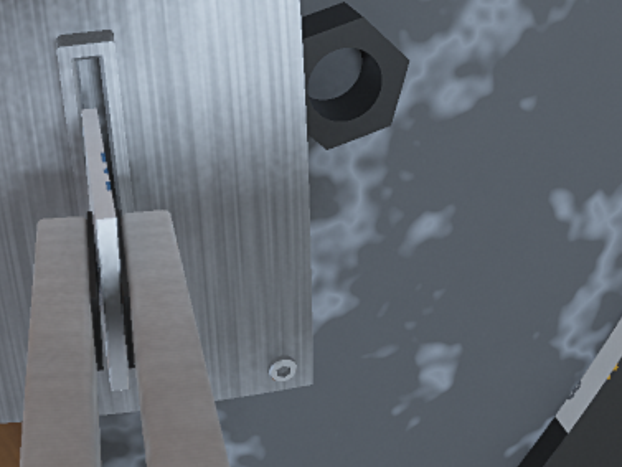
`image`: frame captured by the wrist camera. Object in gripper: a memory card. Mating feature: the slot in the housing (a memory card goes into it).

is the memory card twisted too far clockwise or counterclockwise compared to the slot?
clockwise

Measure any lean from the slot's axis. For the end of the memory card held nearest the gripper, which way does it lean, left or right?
right

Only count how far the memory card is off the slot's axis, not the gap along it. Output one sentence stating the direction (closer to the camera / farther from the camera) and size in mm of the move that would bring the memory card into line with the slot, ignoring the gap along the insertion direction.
Move it 6.2 mm closer to the camera.

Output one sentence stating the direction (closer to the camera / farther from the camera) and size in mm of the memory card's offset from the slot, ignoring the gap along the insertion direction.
The memory card is 6.2 mm farther from the camera.

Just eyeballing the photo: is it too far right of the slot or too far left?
It's too far left.

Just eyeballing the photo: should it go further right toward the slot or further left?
It should go further right.

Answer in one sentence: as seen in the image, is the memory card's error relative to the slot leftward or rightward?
Its error is leftward.
